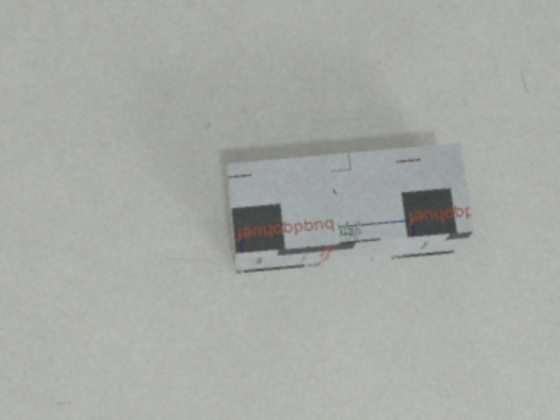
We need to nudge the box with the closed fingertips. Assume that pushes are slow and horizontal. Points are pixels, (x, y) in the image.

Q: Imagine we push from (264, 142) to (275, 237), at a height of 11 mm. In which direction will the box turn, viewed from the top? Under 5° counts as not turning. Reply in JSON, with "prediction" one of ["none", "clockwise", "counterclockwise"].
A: {"prediction": "counterclockwise"}
